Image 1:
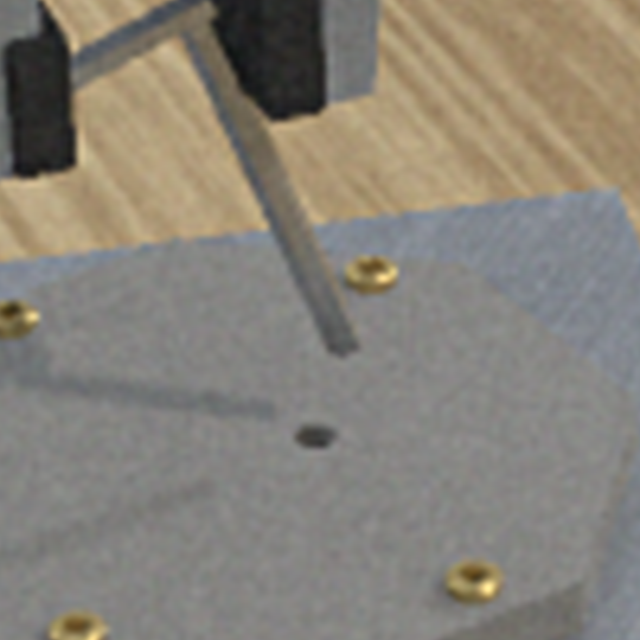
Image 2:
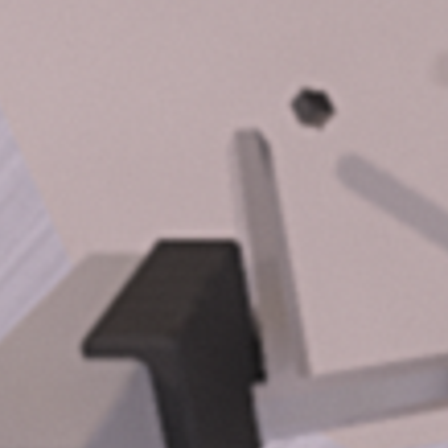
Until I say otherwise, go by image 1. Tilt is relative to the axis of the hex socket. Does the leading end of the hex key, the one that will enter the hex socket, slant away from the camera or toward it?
away
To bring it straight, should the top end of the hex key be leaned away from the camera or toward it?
Lean it 3 degrees away from the camera.
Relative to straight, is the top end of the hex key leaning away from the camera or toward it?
It leans 3 degrees toward the camera.
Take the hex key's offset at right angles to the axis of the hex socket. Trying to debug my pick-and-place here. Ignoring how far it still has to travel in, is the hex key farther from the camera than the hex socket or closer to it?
Farther
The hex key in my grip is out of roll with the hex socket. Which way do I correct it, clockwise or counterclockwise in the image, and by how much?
Clockwise, by 12°.
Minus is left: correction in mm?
-3.6 mm
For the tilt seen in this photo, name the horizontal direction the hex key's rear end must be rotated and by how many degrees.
Right, 18°
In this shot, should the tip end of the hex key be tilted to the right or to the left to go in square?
It should be tilted to the left.
